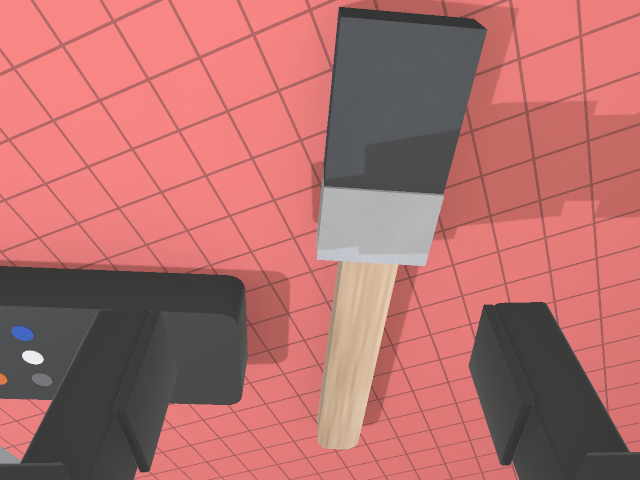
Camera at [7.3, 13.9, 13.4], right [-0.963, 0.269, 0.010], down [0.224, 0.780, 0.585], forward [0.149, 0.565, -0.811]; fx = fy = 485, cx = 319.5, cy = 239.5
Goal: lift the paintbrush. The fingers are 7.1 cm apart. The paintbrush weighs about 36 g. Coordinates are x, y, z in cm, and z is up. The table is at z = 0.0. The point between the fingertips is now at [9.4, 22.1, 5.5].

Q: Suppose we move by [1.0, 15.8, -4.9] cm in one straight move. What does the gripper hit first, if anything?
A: Nothing
